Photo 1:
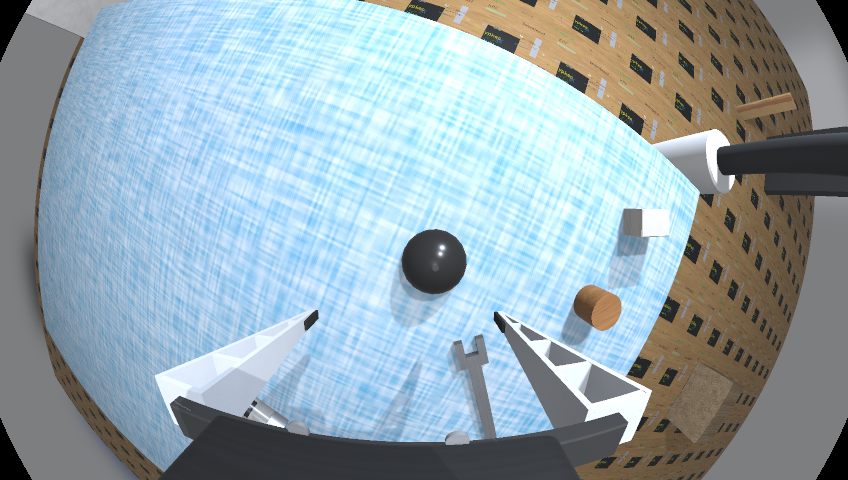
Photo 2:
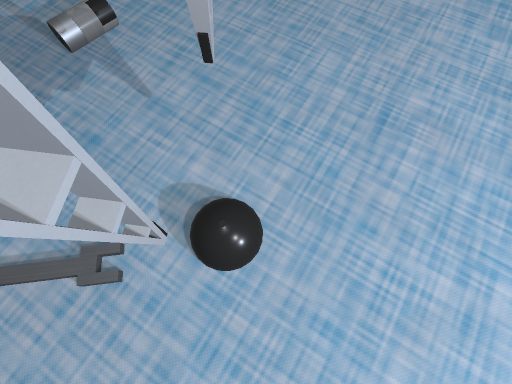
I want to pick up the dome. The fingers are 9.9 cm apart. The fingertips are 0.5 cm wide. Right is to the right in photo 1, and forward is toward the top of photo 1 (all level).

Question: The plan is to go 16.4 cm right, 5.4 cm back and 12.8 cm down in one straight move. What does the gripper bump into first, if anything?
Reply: The cylinder
